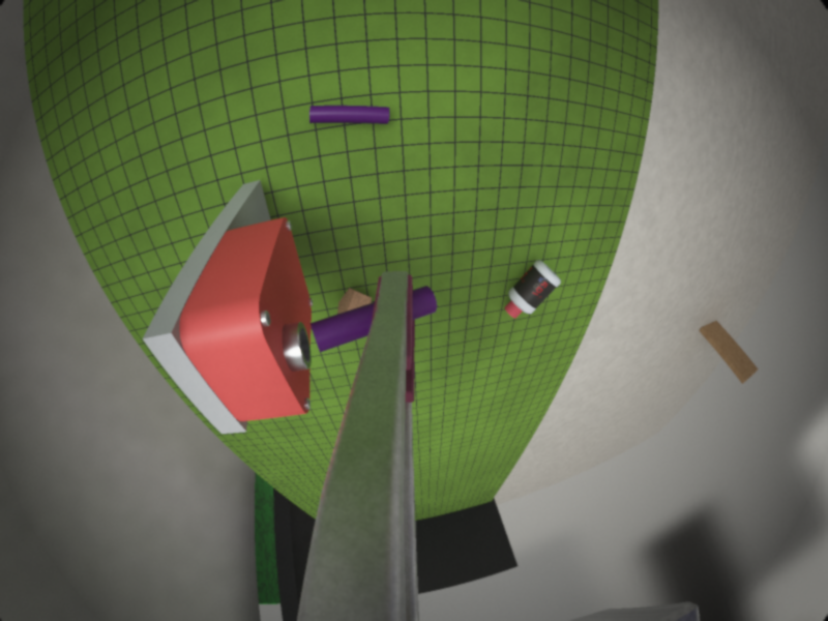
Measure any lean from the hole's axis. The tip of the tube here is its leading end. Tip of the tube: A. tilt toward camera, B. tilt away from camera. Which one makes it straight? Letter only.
B

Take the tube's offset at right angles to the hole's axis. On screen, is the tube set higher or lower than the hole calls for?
higher

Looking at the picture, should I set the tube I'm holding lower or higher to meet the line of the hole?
lower

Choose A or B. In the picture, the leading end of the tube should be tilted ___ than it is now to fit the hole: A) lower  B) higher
B

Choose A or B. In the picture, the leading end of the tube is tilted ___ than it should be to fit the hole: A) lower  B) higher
A

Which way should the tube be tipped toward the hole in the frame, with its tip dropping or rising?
rising
